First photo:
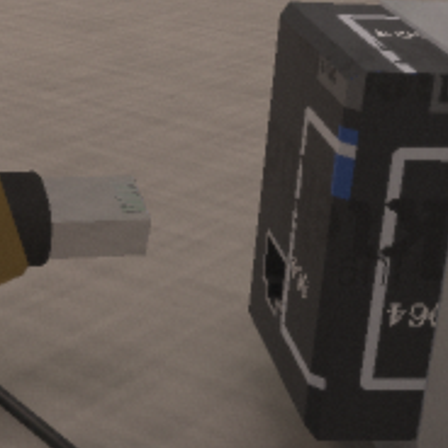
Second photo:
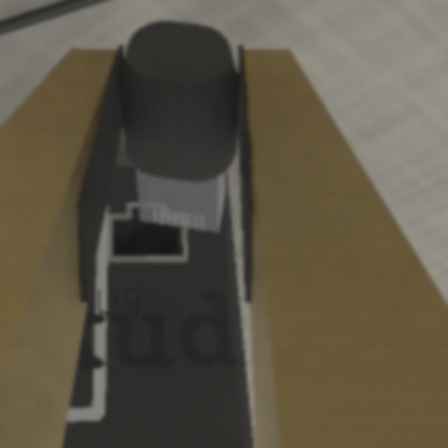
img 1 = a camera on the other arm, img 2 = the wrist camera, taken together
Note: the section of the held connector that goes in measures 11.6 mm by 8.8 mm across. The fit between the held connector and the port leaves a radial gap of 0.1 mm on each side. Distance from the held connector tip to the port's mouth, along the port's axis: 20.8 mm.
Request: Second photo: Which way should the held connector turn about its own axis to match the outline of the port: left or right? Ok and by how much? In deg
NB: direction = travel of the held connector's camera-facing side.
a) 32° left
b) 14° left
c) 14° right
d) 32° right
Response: c

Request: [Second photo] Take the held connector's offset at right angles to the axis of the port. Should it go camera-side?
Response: No.

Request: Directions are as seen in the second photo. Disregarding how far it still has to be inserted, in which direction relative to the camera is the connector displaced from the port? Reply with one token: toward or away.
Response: toward

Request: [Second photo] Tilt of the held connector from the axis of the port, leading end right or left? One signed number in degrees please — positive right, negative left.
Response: 7

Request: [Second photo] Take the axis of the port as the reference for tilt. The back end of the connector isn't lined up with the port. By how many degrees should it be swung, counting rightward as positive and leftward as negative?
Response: +7°
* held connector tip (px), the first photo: (139, 214)
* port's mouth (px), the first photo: (274, 269)
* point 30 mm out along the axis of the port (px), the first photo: (78, 268)
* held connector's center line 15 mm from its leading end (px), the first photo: (41, 218)
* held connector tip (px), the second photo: (183, 207)
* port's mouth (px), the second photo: (147, 237)
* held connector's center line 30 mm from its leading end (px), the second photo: (179, 76)
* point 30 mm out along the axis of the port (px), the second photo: (165, 127)
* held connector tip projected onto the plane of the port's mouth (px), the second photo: (168, 279)
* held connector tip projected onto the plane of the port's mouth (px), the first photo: (275, 216)
